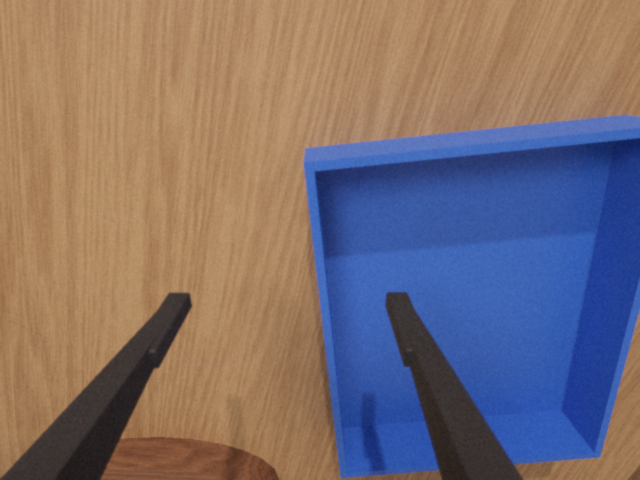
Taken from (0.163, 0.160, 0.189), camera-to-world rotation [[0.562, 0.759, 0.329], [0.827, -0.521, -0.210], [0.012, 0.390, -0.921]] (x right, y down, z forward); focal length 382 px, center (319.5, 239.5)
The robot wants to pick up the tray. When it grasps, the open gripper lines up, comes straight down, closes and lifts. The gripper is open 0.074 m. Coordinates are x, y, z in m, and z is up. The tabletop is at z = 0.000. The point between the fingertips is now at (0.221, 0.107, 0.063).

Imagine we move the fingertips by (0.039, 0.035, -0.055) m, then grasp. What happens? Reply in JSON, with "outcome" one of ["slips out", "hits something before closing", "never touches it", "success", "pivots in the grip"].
{"outcome": "hits something before closing"}

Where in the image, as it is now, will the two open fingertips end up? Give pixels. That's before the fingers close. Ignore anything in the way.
(322, 263) and (462, 263)

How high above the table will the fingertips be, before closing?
0.008 m

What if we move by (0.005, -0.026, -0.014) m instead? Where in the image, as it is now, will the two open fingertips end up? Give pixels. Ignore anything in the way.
(164, 320) and (335, 319)

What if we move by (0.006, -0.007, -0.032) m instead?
(209, 280) and (367, 279)

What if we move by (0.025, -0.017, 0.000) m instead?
(199, 362) and (379, 362)

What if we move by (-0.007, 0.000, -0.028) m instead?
(199, 254) and (366, 254)

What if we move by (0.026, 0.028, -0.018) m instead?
(293, 288) and (464, 288)

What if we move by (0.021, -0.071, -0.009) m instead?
(111, 397) and (272, 396)
